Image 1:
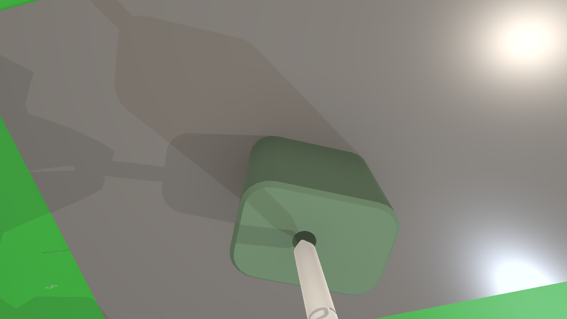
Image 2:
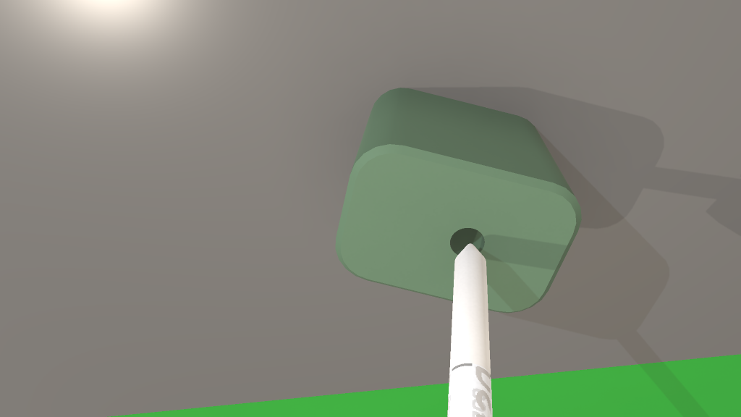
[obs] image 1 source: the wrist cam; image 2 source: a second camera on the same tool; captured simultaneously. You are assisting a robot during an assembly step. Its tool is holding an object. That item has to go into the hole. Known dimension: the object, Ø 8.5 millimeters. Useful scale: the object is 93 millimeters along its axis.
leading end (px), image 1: [302, 242]
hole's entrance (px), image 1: [304, 241]
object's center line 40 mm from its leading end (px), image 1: [318, 305]
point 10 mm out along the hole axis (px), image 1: [305, 255]
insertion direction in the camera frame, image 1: [-0.01, -0.36, 0.93]
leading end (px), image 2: [470, 246]
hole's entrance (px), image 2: [467, 242]
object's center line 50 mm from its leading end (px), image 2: [469, 391]
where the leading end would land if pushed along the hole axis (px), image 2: [470, 244]
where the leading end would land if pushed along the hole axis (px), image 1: [302, 240]
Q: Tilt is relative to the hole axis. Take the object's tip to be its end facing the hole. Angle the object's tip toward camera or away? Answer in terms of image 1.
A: toward
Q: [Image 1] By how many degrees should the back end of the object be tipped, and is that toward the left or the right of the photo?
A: 4.4°, toward the left.
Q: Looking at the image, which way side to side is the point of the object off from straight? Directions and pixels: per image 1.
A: Left
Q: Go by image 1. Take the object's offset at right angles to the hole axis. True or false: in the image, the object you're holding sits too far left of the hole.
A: True
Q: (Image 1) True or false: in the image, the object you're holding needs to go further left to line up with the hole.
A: False
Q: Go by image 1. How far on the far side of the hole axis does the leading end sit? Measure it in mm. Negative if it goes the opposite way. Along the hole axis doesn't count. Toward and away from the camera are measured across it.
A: -0.6
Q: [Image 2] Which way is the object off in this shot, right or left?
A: It's off to the right.
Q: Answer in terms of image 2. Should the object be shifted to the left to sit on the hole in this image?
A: Yes
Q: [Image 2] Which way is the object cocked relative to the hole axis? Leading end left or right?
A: right
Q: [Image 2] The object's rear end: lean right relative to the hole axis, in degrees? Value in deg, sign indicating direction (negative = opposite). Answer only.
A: -4.7
